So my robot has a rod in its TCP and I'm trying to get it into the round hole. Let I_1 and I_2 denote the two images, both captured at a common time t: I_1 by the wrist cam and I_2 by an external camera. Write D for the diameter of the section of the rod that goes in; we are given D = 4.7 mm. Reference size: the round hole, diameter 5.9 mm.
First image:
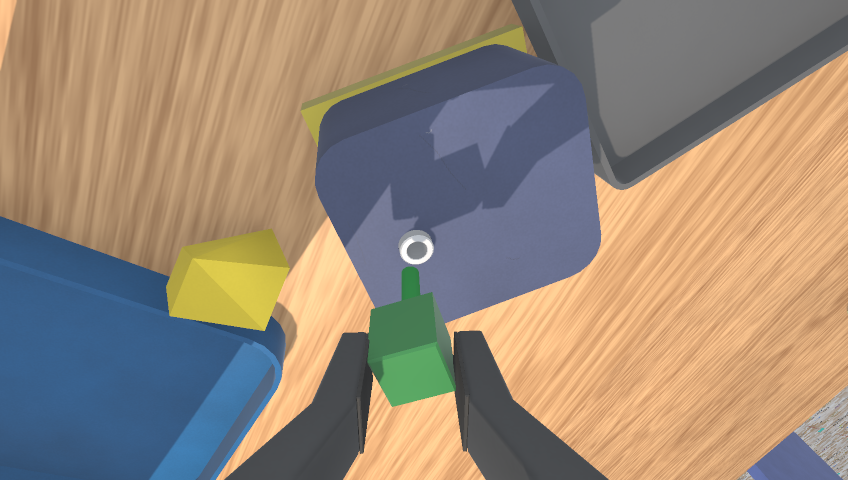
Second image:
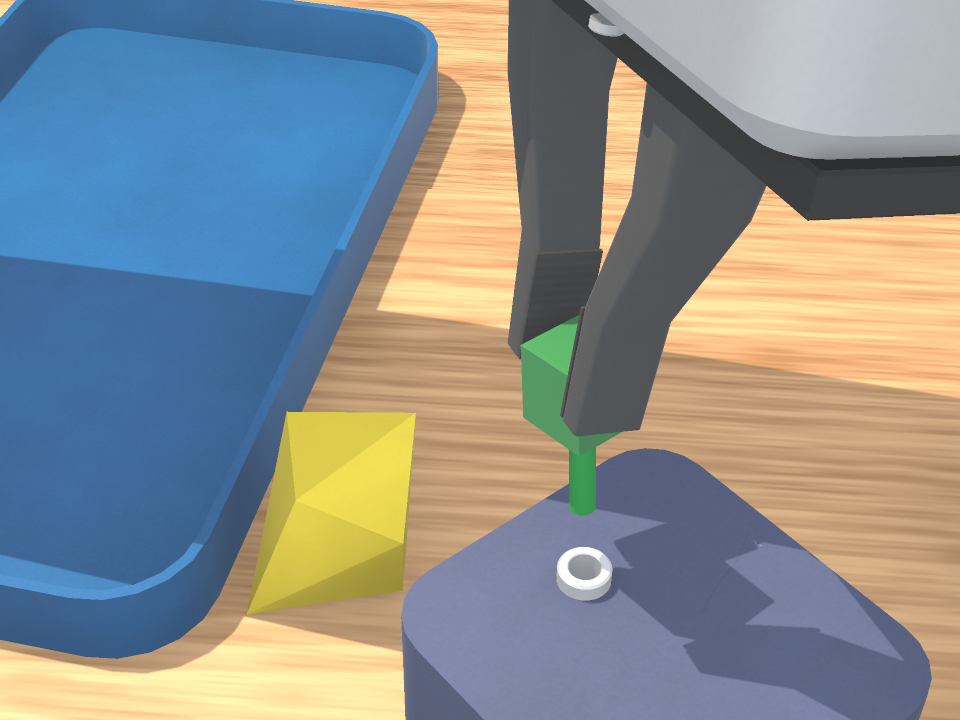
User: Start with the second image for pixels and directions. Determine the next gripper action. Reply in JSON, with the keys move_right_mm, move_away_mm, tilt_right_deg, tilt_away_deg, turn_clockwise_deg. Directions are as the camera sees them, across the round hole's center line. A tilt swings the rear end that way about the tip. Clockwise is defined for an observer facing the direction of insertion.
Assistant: {"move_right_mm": 1.2, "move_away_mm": -3.6, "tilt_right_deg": 4, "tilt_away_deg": -6, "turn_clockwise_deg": 0}
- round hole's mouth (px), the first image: [417, 250]
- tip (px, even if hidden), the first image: [410, 272]
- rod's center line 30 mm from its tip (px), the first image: [412, 357]
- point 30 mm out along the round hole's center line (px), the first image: [438, 319]
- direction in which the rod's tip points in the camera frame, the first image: [-0.04, -0.51, 0.86]
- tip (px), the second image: [582, 508]
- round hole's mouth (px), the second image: [584, 566]
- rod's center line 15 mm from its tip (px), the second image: [582, 442]
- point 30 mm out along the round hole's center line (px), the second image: [594, 449]
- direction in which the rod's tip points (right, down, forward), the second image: [0.04, 0.81, 0.58]
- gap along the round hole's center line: 11.3 mm
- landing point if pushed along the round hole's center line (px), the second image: [579, 550]
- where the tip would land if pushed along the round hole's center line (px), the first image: [404, 250]
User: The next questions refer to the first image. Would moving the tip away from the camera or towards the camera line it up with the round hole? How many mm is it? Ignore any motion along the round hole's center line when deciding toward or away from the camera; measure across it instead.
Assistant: away, 1.4 mm
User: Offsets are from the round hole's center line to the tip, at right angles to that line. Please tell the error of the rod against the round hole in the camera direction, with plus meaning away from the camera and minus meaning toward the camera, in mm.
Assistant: -1.4 mm
